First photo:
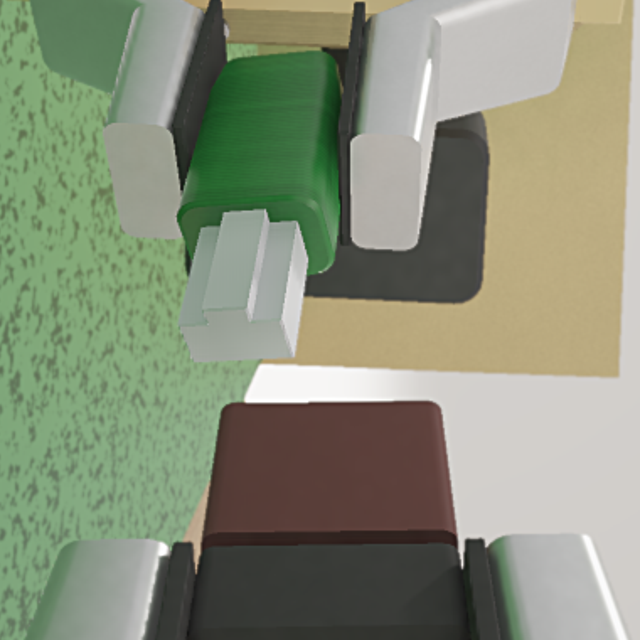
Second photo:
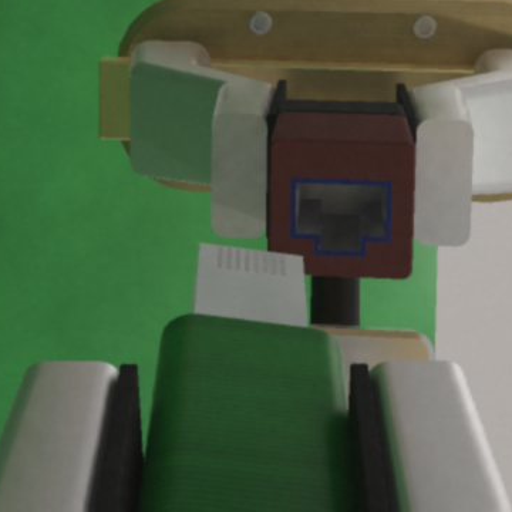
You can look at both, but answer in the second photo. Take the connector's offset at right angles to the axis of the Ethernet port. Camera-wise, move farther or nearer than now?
Nearer
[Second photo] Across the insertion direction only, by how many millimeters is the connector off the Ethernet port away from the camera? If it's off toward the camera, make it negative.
+1 mm
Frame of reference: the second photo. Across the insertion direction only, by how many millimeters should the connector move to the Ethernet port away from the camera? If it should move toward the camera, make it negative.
-1 mm
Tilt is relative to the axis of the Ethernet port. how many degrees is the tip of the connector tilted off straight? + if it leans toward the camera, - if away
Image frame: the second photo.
+16°
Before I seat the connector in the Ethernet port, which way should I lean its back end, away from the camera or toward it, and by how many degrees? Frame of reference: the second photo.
Toward the camera, by 16 degrees.
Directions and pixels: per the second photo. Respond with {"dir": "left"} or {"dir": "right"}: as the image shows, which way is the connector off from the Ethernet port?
{"dir": "left"}
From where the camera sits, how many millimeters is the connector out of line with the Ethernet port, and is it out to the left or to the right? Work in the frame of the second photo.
11 mm, to the left
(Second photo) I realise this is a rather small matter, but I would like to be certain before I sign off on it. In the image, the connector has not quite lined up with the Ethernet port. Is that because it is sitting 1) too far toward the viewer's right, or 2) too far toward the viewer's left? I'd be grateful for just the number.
2
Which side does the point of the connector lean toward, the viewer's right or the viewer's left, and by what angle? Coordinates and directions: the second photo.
The viewer's left, 6°
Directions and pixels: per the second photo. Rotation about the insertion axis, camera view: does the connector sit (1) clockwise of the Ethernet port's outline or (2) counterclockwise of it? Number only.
1
